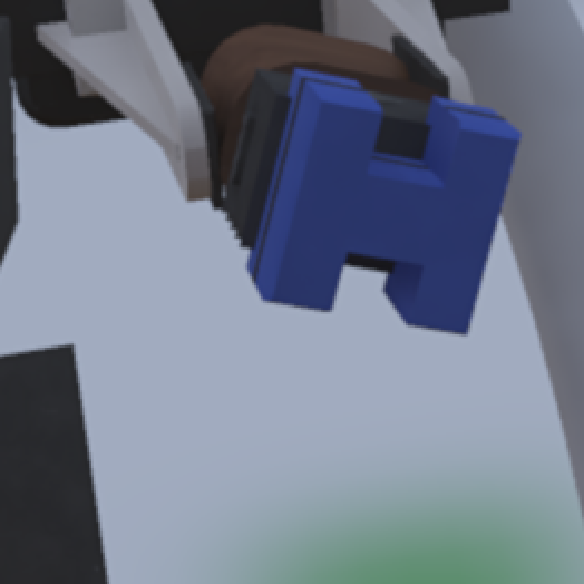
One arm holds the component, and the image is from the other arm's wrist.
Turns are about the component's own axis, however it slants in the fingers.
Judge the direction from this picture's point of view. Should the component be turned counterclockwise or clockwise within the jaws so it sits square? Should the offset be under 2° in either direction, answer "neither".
Counterclockwise

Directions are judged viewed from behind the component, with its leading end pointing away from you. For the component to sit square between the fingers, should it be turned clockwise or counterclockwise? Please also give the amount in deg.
20° clockwise

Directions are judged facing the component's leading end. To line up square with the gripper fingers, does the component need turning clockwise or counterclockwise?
Counterclockwise

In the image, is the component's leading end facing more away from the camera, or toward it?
Toward
